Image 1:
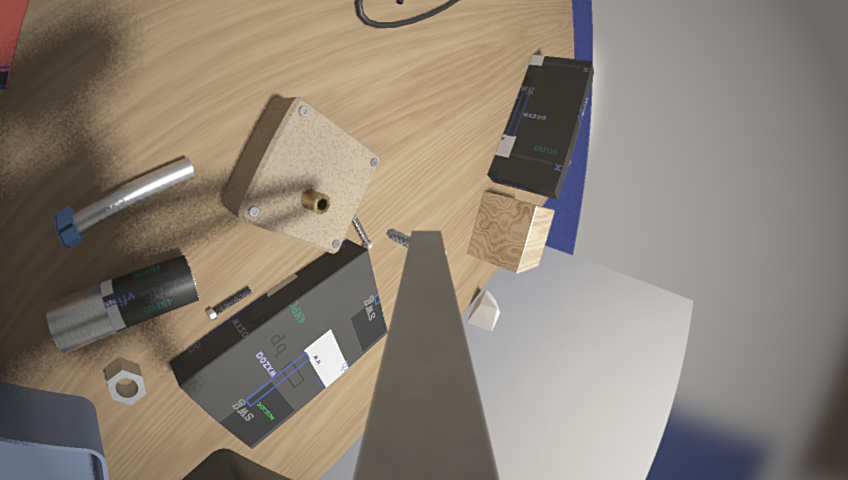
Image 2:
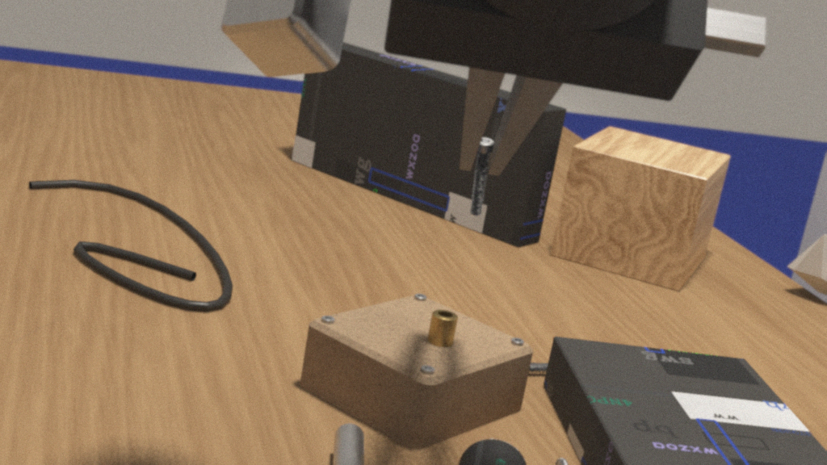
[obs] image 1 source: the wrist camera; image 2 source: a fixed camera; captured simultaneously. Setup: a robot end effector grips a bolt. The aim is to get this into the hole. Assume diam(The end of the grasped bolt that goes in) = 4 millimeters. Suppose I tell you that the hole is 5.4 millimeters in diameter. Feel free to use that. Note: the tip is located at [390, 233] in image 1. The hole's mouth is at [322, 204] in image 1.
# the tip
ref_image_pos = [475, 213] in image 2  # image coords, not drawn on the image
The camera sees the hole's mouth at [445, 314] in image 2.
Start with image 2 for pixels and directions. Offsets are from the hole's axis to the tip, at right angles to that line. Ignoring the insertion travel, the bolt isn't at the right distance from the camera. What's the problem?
It's too far from the camera.
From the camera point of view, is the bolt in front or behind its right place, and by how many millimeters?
Behind, 6 mm
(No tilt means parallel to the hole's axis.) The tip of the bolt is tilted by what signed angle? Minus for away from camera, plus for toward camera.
-10°
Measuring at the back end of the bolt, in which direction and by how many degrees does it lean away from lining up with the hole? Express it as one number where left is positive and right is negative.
+3°
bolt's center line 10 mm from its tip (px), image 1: [407, 241]
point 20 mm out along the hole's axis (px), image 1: [351, 216]
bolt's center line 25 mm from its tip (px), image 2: [484, 145]
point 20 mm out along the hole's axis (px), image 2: [455, 259]
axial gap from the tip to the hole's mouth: 35 mm
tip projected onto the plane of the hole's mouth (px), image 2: [457, 310]
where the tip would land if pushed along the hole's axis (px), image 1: [333, 209]
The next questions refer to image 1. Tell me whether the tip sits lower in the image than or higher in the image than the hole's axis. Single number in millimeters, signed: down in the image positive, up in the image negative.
0
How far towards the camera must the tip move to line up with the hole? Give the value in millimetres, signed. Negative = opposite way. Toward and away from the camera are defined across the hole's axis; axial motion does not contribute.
+7
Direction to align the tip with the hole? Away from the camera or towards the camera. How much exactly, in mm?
towards, 7 mm
